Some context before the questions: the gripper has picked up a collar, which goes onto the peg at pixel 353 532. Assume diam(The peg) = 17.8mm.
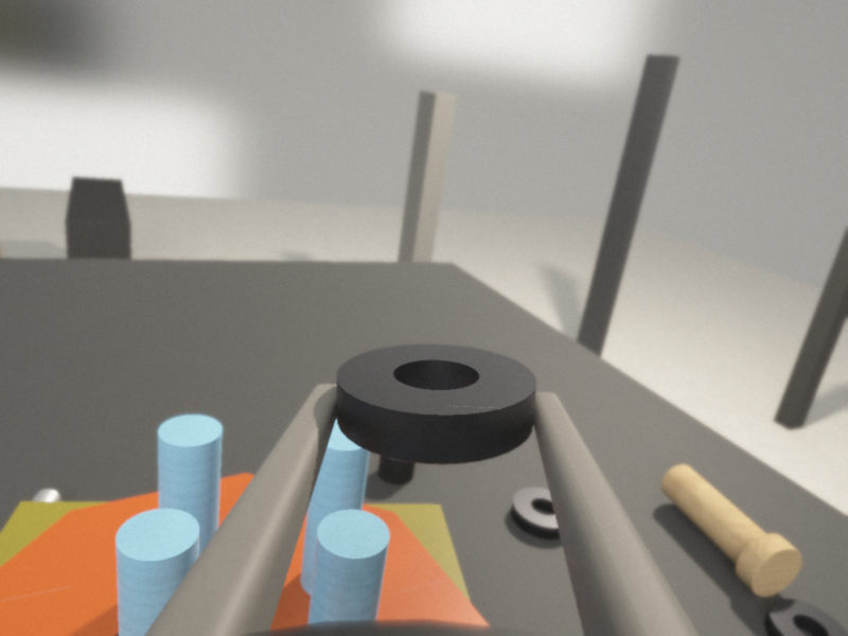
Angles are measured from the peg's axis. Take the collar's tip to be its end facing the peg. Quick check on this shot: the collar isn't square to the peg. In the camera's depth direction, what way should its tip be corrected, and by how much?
Away from the camera, 4.9°
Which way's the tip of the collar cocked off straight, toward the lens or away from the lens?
Toward
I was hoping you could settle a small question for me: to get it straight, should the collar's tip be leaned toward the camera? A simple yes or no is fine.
No
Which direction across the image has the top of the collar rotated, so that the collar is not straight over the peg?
Left
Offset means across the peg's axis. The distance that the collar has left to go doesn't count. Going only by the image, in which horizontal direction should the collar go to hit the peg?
Leftward
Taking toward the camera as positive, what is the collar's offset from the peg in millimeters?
6.1 mm
